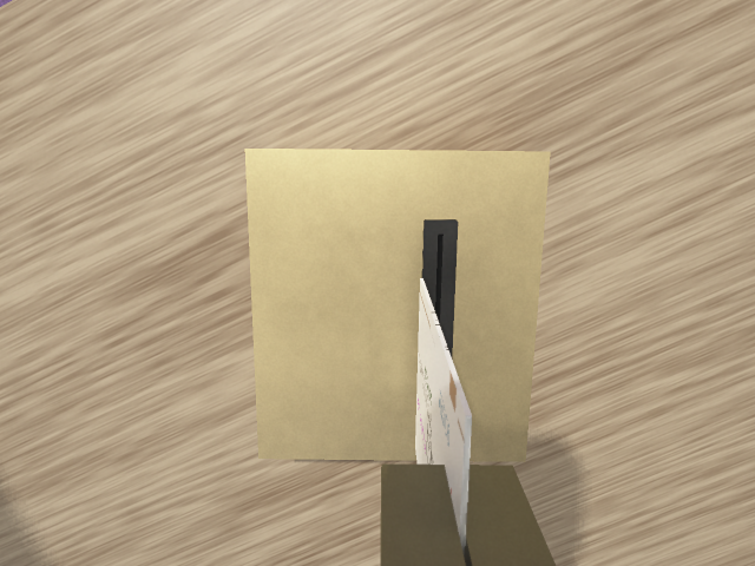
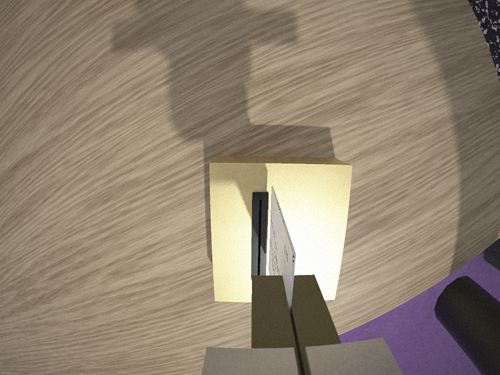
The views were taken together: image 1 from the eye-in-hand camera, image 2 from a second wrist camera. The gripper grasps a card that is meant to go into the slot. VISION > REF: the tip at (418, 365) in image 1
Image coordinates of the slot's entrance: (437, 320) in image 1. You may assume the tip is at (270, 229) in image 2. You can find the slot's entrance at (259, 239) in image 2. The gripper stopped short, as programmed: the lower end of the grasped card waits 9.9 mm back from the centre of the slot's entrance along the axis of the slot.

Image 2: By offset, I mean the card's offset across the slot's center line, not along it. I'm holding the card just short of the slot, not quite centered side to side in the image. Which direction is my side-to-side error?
Rightward.
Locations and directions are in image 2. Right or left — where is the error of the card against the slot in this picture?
Right
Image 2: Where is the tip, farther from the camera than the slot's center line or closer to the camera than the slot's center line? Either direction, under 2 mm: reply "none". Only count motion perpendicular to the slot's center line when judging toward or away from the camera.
Closer
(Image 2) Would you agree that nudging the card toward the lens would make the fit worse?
Yes
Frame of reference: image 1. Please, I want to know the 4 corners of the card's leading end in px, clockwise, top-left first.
(419, 282), (422, 282), (418, 442), (415, 442)
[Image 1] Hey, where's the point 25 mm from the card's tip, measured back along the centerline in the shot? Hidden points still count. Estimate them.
(425, 402)
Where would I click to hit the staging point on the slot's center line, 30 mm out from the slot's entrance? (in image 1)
(449, 354)
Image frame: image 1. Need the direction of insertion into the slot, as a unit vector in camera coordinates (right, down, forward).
[0.01, -0.23, 0.97]
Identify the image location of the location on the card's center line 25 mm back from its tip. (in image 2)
(273, 247)
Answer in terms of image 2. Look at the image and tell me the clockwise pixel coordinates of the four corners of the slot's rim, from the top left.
(259, 200), (261, 200), (259, 274), (257, 274)
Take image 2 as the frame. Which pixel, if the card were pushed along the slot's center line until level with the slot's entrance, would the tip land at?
(269, 223)
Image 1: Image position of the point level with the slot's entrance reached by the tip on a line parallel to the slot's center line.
(416, 354)
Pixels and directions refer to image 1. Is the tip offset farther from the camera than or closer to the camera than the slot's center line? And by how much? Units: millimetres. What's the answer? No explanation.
9 mm farther
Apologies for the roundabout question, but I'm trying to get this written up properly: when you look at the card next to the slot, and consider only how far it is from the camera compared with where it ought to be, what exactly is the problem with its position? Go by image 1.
It's too far from the camera
